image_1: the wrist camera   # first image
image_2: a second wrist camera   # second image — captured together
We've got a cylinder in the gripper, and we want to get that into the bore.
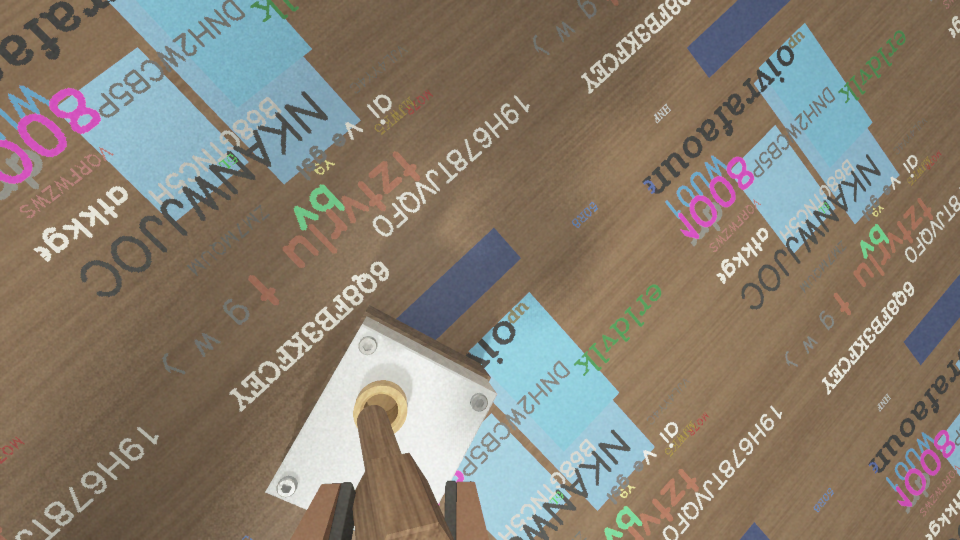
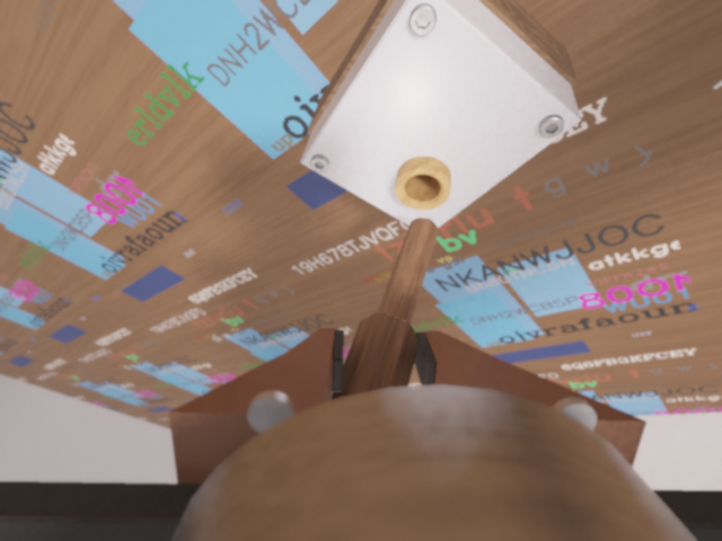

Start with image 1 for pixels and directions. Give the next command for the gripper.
Tilt the cylinder's tail end 9.8° to the left, pivoting on its leading end. Move the cylinder 2.5 mm to the right and 2.8 mm away from the viewer. Then slide it straight in.
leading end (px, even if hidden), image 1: (371,418)
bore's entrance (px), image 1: (380,412)
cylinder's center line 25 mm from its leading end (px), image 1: (382,456)
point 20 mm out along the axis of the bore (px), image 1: (377,438)
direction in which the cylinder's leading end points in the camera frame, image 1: [-0.35, -0.01, 0.94]
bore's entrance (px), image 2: (422,190)
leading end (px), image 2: (424,225)
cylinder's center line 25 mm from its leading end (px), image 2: (404,287)
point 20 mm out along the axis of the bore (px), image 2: (418,235)
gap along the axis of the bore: 12.5 mm
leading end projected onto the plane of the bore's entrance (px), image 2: (426,198)
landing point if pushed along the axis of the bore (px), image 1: (374,403)
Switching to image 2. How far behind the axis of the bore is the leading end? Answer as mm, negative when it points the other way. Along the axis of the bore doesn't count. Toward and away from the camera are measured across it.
+3.4
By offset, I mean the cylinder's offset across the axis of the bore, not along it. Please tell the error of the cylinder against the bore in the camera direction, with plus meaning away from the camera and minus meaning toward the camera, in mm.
+3.4 mm
